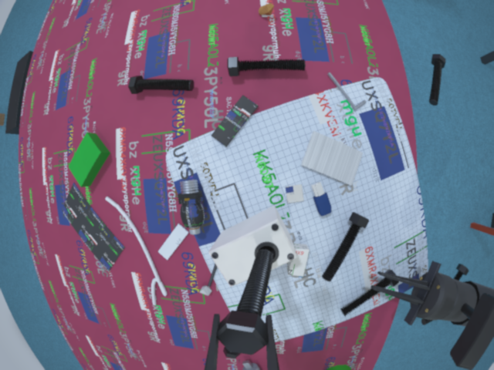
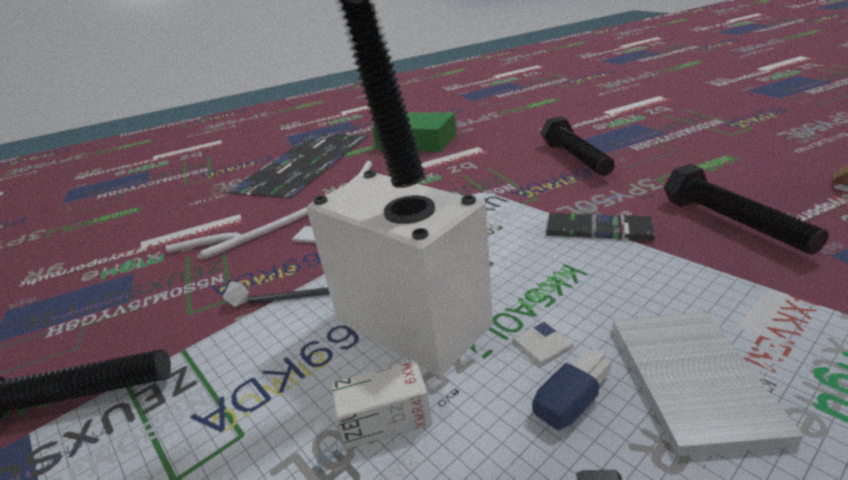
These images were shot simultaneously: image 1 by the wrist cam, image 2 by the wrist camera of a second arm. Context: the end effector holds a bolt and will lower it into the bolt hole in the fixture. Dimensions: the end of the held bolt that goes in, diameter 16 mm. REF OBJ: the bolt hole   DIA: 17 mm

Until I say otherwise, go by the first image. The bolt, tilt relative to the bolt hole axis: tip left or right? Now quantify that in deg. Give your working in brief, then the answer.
Tip at (264, 256)
50 mm back along its center line: (255, 291)
If it were straight, that would be at (264, 285)
The difference has a component of 8.8 px left
At about 1.47 px/mm, that's 8.8 / 1.47 = 6.0 mm
Its back end leans asin(6.0 / 50) = 7° that way, so its tip points right
Answer: right, 7°
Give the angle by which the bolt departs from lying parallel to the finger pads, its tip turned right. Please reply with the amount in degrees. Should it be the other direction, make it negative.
+12
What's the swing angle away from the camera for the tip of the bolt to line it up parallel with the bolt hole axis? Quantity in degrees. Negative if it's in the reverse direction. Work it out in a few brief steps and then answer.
If it were straight, the bolt would be seen about 24° from end-on
It's seen about 31° from end-on
Its back end leans 31 - 24 = 7° away from the camera, so its tip points towards the camera
Answer: +7
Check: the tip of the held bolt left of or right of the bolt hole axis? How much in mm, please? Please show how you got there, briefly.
Tip at (264, 256), bolt hole at (266, 254)
Gap along the axis ≈ 11.2 mm
Pushed straight in, it lands at (265, 251)
Its miss has a component of 1.8 px left
Scale that way ≈ 1.07 px/mm
Offset = 1.8 / 1.07 = 1.7 mm
Answer: left, 1.7 mm
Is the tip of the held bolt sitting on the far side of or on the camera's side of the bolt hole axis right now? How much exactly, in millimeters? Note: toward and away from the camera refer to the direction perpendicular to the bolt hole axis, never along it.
camera's side, 2.2 mm
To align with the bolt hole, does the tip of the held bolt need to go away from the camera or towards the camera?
away
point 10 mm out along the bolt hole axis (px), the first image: (266, 258)
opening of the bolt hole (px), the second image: (408, 206)
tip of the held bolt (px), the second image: (408, 181)
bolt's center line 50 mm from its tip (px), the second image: (374, 65)
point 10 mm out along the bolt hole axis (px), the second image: (405, 186)
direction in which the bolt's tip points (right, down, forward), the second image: [0.26, 0.86, 0.44]
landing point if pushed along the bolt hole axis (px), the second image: (412, 203)
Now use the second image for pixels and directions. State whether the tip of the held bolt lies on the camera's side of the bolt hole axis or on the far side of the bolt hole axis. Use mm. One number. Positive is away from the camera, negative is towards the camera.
+2.2
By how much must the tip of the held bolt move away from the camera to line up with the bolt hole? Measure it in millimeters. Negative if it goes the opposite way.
-2.2
